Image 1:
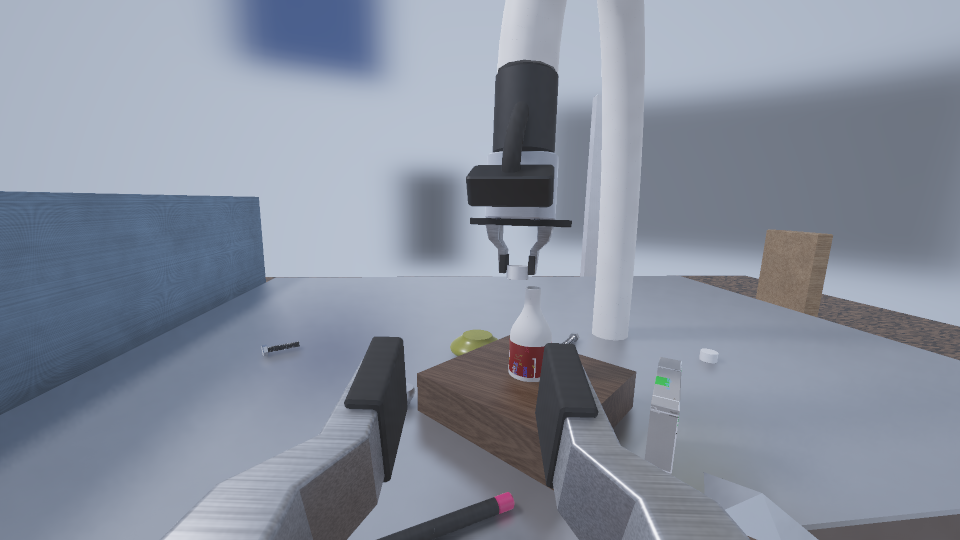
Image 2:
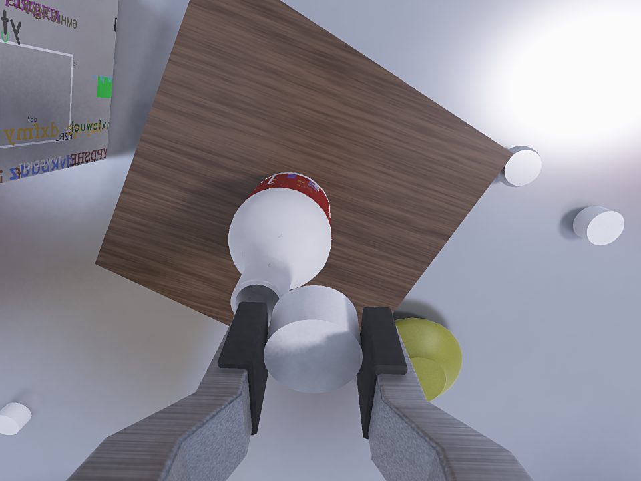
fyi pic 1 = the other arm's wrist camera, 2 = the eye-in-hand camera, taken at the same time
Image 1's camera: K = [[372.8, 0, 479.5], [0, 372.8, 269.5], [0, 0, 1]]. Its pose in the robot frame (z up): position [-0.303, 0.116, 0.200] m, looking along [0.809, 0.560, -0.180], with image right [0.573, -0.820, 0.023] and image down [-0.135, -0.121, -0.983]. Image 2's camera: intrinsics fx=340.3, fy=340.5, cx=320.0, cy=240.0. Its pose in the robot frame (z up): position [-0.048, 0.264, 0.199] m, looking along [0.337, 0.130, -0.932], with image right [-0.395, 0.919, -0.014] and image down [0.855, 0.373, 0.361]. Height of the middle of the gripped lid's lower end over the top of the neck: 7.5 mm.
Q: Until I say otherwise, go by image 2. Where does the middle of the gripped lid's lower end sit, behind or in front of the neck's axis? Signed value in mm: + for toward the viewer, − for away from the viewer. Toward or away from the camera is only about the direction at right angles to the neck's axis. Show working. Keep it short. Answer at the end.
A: Image 2: leading end at (314, 320), neck at (258, 304)
Image 1: leading end at (517, 278), neck at (533, 287)
Let g be the gap along the axis, d the offset away from image 2's camera, and s the offset to the right in image 2
s ≈ 14.6 mm
In image 2 it looks -0.5 mm out along the axis: 0.55 g + 0.82 d - 0.12 s = -0.5
In image 1 it looks 7.4 mm out along the axis: 0.98 g + 0.21 d + 0.06 s = 7.4
Solving: g = 7.4 mm, d = -3.4 mm
Final answer: 3.4
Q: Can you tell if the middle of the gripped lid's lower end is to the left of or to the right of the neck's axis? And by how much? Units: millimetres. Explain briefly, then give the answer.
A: Leading end at (314, 320), neck at (258, 304)
Gap along the axis ≈ 7.5 mm
Pushed straight on, it lands at (315, 303)
Its miss has a component of 56.0 px to the right
Scale that way ≈ 3.85 px/mm
Offset = 56.0 / 3.85 = 14.5 mm
Final answer: 14.5 mm right
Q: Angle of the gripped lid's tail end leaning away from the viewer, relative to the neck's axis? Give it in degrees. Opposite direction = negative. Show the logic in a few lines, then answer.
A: Leading end at (314, 320)
10 mm back along its center line: (313, 351)
If it were straight, that would be at (313, 347)
The difference has a component of 3.3 px away from the viewer
At about 3.87 px/mm, that's 3.3 / 3.87 = 0.9 mm
Its tail end leans asin(0.9 / 10) = 5° that way, so its leading end points toward the viewer
Final answer: 5
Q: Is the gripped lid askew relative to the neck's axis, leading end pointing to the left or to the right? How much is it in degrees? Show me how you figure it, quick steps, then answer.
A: Leading end at (314, 320)
10 mm back along its center line: (313, 351)
If it were straight, that would be at (313, 347)
The difference has a component of 1.0 px to the right
At about 4.69 px/mm, that's 1.0 / 4.69 = 0.2 mm
Its tail end leans asin(0.2 / 10) = 1° that way, so its leading end points to the left
Final answer: 1° left
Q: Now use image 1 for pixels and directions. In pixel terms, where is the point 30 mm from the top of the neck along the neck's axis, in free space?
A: (534, 255)
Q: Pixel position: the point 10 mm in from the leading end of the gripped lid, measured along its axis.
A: (517, 268)
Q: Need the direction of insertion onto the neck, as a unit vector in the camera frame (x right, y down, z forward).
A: [-0.02, 0.98, 0.18]
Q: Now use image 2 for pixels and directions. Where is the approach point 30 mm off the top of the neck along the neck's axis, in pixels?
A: (227, 394)
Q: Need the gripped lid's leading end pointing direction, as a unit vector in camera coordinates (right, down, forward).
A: [0.01, -0.44, 0.90]
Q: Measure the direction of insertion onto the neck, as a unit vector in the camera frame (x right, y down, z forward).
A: [0.01, -0.36, 0.93]
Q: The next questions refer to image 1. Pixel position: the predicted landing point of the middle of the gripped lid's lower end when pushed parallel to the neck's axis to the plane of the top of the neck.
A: (517, 286)
